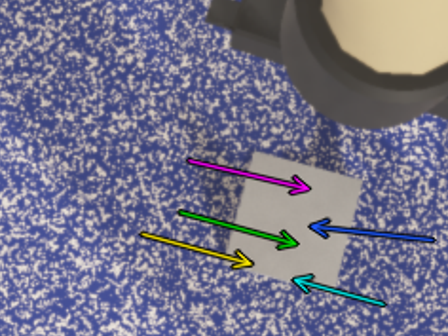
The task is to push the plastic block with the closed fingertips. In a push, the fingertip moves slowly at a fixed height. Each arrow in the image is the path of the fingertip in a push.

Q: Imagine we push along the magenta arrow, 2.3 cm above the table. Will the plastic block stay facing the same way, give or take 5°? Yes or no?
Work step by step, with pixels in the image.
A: The push goes from [189, 160] to [307, 188].
In the image, it goes mostly right.
The center of mass is at [289, 224].
The push's line passes above the center of mass.
Pushing right, above the center of mass, turns it clockwise.
Answer: No
